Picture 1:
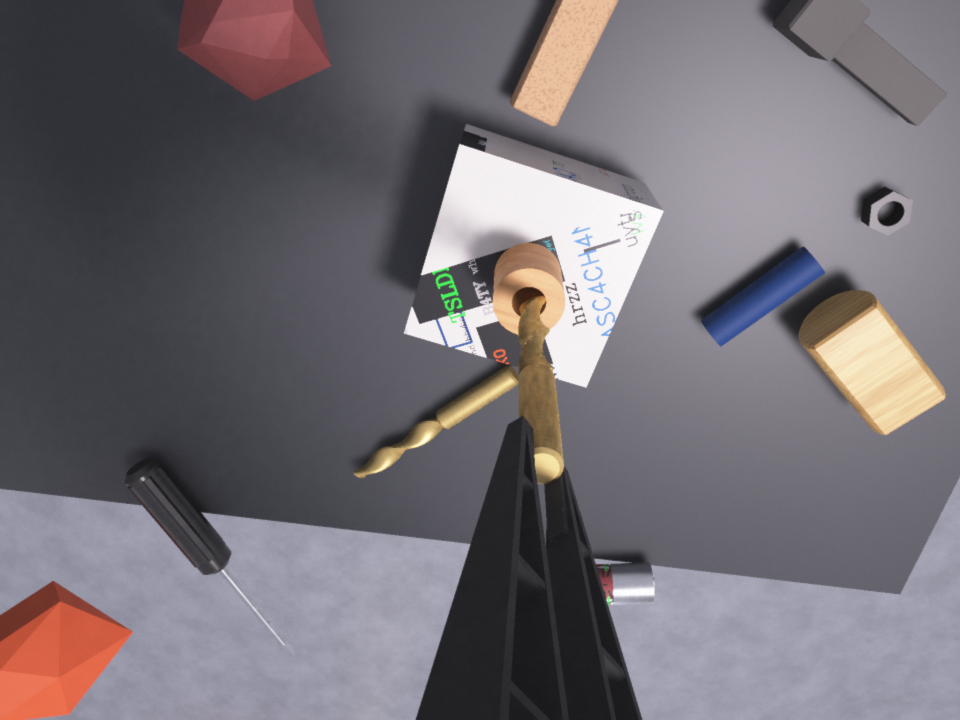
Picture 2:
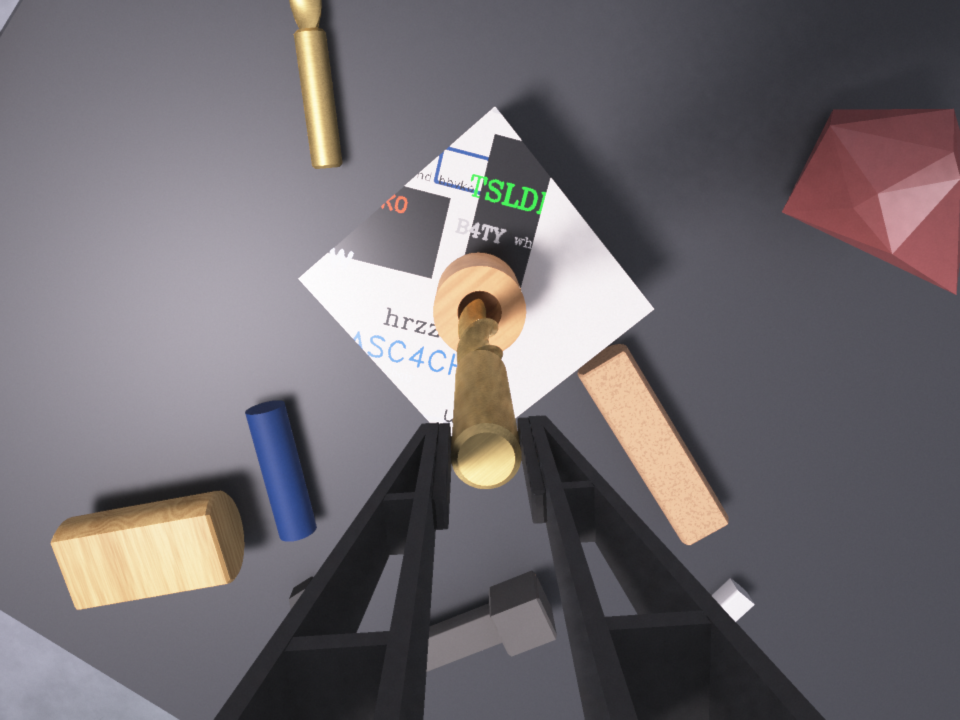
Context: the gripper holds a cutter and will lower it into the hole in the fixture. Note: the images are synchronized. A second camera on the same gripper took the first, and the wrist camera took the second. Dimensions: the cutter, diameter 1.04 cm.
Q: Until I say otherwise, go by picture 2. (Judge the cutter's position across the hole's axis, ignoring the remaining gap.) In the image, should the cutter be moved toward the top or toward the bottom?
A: Top
